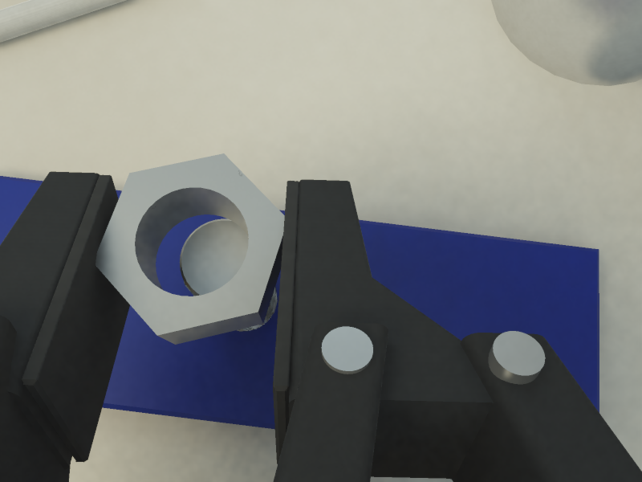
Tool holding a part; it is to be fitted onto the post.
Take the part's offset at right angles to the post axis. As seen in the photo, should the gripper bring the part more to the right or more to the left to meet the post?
It should bring it more to the right.
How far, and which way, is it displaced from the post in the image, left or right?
2.0 mm left
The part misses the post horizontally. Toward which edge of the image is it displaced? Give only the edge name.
left
